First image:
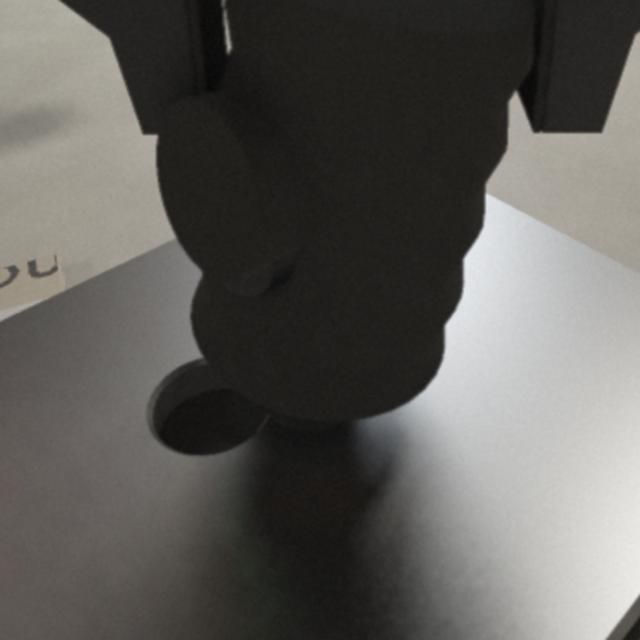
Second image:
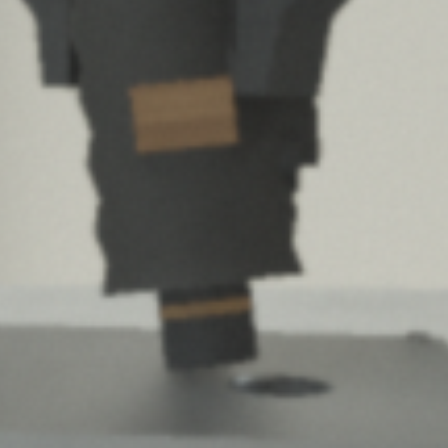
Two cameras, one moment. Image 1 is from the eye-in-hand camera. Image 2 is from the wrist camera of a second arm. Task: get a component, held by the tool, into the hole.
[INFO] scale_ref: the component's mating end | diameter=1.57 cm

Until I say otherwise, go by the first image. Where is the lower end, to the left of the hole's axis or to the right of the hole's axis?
Right
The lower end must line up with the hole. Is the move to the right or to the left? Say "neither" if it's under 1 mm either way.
Left
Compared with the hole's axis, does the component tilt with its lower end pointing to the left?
Yes
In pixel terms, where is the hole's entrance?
(211, 402)
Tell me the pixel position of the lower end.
(306, 385)
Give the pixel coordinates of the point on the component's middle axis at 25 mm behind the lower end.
(335, 240)
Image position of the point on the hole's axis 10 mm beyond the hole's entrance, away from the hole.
(203, 347)
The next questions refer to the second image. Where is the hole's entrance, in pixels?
(279, 385)
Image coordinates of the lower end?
(212, 364)
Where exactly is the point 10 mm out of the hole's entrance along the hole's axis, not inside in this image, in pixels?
(281, 322)
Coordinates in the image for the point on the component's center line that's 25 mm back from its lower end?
(195, 210)
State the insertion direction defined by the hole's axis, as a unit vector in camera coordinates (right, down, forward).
[-0.03, 0.97, 0.22]
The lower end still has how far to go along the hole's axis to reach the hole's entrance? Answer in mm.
1.5 mm
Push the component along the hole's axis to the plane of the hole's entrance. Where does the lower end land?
(211, 374)
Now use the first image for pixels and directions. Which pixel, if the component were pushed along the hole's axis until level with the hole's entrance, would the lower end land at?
(306, 393)
